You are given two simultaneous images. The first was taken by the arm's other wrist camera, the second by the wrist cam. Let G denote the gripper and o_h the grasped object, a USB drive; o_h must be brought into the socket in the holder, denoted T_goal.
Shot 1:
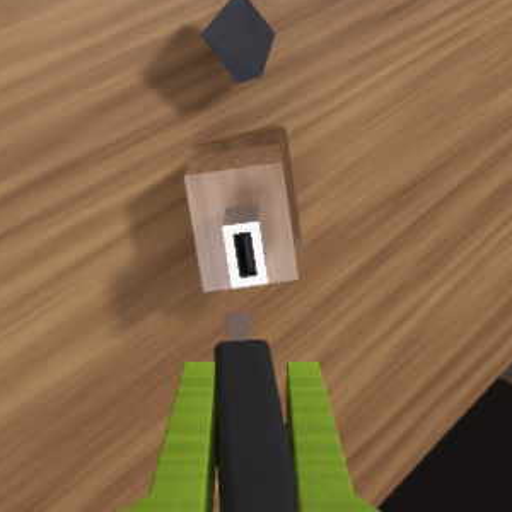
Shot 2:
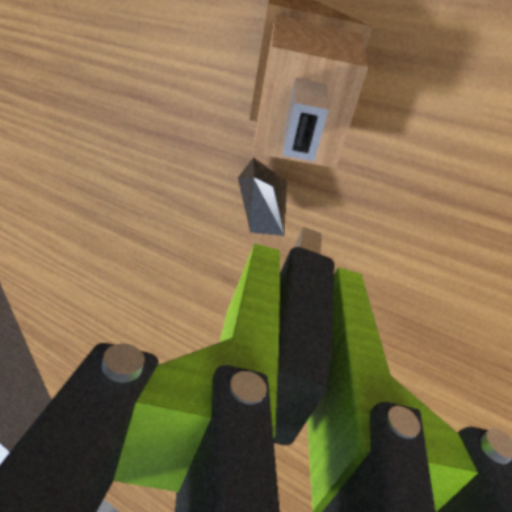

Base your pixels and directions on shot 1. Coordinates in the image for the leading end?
[236, 338]
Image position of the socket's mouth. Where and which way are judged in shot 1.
[245, 255]
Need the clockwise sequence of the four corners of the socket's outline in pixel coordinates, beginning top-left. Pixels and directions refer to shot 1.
[231, 233], [251, 230], [258, 276], [239, 278]
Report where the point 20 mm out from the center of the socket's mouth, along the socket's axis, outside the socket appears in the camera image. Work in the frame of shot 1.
[242, 289]
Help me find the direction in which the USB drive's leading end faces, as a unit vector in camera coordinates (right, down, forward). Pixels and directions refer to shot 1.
[-0.10, -0.27, 0.96]
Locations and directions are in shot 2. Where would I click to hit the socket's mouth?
[304, 133]
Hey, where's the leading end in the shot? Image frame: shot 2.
[302, 250]
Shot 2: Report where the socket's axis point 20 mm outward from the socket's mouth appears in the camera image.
[304, 175]
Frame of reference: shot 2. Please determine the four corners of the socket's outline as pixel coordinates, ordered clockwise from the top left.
[300, 111], [318, 115], [308, 153], [291, 150]
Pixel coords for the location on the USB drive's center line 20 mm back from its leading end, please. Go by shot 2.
[295, 310]
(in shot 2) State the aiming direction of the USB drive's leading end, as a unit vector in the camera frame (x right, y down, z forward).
[0.08, -0.58, 0.81]
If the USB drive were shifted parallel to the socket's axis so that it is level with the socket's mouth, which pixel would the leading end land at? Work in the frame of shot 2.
[303, 140]
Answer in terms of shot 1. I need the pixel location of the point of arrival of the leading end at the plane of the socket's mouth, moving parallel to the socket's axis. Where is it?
[243, 247]
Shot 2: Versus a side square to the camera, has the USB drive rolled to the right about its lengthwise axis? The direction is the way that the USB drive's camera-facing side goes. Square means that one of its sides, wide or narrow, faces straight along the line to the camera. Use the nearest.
Yes
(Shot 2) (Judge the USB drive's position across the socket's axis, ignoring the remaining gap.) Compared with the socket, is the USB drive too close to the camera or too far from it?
Too far
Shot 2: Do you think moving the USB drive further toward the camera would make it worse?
No
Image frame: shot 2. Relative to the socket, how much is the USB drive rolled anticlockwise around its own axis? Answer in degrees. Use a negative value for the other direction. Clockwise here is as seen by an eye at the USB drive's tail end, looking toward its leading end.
-8
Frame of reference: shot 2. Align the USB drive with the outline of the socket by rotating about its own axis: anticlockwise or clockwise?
Anticlockwise
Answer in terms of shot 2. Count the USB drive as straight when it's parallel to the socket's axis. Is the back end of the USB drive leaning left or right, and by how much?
Left, 4°
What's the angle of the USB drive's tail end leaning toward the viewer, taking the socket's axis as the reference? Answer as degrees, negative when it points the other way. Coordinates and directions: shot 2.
+9
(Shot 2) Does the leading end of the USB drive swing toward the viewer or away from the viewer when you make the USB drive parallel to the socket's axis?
Toward
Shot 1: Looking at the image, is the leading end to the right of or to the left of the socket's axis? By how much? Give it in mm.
0.6 mm left
